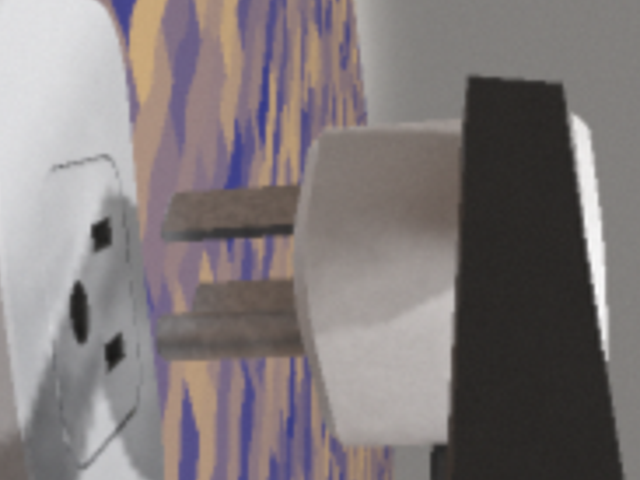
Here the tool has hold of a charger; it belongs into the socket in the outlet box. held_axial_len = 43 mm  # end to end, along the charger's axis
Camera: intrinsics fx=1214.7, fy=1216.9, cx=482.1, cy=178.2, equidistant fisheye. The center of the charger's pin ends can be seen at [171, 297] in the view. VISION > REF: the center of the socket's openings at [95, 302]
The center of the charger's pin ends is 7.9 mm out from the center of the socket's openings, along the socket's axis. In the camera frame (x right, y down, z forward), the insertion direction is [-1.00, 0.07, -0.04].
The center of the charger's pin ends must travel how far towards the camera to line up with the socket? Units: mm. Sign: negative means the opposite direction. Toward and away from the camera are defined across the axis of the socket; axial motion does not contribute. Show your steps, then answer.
Tip at [171, 297], socket at [95, 302]
Gap along the axis ≈ 7.9 mm
Pushed straight in, it lands at [98, 301]
Its miss has a component of 2.8 px farther from the camera
Scale that way ≈ 2.67 px/mm
Offset = 2.8 / 2.67 = 1.0 mm
So: 1.0

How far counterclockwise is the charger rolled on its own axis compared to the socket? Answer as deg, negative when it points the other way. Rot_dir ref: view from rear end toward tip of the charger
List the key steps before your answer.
Across its tip, its midline runs from [154, 244] to [187, 345]
Matched to the socket, that would run from [164, 228] to [178, 364]
So it's rolled about 33° counterclockwise
So: 33

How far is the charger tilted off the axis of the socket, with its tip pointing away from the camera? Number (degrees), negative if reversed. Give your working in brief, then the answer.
If it were straight, the charger would be seen about 77° from end-on
It's seen about 73° from end-on
Its rear end leans 77 - 73 = 4° closer to the camera, so its tip points farther from the camera
So: 4

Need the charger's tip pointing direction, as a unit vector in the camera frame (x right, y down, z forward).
[-1.00, 0.07, 0.04]
